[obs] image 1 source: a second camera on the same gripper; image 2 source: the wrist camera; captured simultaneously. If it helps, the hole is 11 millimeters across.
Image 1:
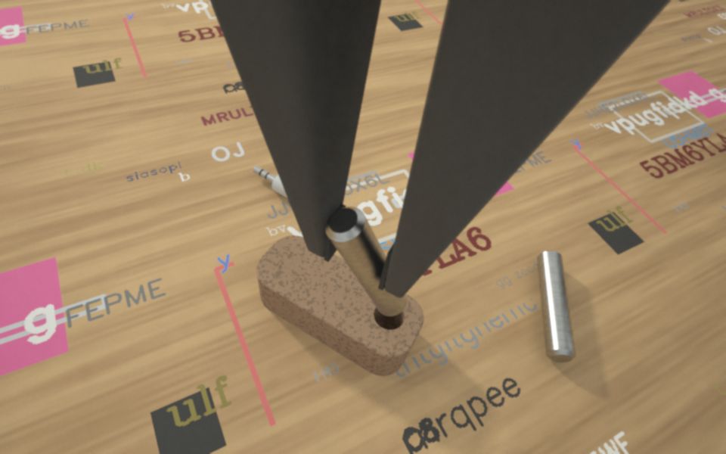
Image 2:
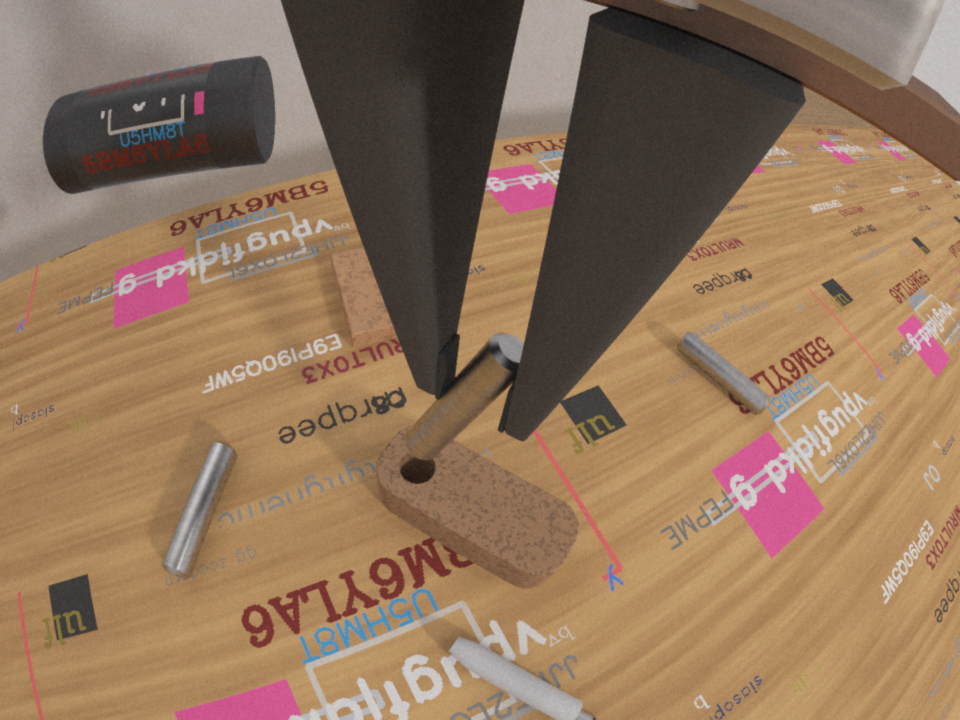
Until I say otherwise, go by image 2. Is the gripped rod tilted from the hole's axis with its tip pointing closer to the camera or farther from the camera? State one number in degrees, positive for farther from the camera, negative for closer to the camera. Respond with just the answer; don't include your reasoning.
-1
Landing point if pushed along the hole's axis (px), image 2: (419, 463)
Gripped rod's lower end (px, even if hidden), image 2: (420, 445)
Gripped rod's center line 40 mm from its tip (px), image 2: (493, 369)

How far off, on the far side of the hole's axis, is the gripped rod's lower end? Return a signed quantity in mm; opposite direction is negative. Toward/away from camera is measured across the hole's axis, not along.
1
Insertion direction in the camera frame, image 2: [-0.11, 0.60, 0.79]
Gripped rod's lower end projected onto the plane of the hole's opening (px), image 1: (387, 318)
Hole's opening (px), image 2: (417, 467)
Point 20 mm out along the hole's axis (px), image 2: (417, 435)

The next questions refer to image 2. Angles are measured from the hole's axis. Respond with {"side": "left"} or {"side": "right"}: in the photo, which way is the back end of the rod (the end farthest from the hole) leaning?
{"side": "right"}
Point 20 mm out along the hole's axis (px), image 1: (398, 287)
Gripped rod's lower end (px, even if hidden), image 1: (392, 303)
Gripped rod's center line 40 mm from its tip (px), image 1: (354, 238)
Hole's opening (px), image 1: (389, 315)
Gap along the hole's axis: 12 mm
